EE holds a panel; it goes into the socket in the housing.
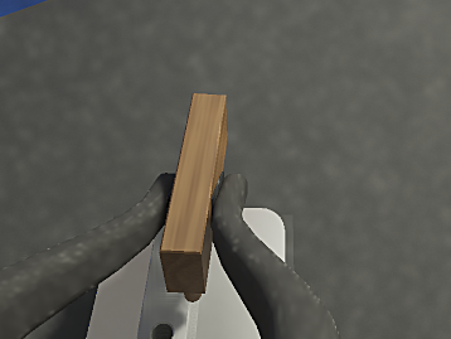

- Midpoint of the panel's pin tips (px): (202, 234)
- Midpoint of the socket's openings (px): (171, 270)
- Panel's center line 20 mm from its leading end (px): (199, 198)
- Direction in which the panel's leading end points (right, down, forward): [-0.08, 0.72, 0.69]
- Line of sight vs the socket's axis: 27.9°
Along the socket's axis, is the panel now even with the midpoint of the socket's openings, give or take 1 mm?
No
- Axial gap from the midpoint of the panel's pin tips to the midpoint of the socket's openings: 7 mm
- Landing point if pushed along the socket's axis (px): (204, 245)
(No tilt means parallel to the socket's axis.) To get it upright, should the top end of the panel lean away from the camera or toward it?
away
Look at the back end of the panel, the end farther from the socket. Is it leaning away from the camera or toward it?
Toward it
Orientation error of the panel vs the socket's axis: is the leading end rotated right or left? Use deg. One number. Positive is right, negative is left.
-1.6
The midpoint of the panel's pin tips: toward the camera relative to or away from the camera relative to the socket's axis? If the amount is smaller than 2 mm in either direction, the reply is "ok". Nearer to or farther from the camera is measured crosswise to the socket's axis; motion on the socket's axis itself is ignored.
Away
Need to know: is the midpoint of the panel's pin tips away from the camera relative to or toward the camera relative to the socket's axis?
Away
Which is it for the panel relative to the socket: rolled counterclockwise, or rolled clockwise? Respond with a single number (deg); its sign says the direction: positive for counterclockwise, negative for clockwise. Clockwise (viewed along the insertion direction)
-2.8
